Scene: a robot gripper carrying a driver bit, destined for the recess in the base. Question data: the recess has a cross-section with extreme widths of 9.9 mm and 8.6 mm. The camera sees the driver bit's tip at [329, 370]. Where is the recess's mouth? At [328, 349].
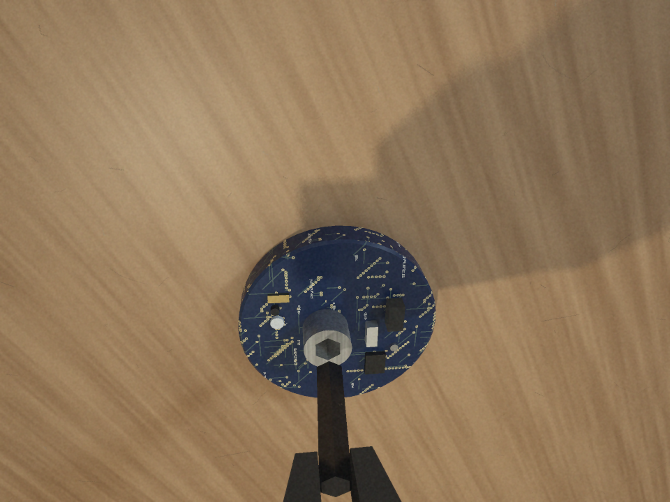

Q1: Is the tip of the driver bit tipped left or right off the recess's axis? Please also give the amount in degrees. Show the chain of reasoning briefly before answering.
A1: Tip at [329, 370]
30 mm back along its center line: [333, 449]
If it were straight, that would be at [338, 449]
The difference has a component of 5.3 px left
At about 3.73 px/mm, that's 5.3 / 3.73 = 1.4 mm
Its tail end leans asin(1.4 / 30) = 3° that way, so its tip points right
So: 3° right
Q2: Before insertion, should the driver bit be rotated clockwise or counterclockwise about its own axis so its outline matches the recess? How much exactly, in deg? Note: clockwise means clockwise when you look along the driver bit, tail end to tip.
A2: 1° clockwise
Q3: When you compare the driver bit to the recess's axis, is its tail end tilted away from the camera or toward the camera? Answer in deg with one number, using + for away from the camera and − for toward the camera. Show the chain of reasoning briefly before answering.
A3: Tip at [329, 370]
30 mm back along its center line: [333, 449]
If it were straight, that would be at [338, 449]
The difference has a component of 1.4 px toward the camera
At about 2.47 px/mm, that's 1.4 / 2.47 = 0.6 mm
Its tail end leans asin(0.6 / 30) = 1° that way, so its tip points away from the camera
So: -1
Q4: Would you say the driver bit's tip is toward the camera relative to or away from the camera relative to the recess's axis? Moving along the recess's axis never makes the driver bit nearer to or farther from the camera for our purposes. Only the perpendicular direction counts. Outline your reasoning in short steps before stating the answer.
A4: Tip at [329, 370], recess at [328, 349]
Gap along the axis ≈ 11.7 mm
Pushed straight in, it lands at [326, 347]
Its miss has a component of 2.6 px toward the camera
Scale that way ≈ 2.21 px/mm
Offset = 2.6 / 2.21 = 1.2 mm
So: Toward
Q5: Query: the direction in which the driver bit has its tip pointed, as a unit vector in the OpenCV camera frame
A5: [-0.05, -0.47, 0.88]
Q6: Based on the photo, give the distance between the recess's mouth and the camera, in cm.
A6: 16.4 cm
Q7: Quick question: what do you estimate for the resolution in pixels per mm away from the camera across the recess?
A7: 2.2
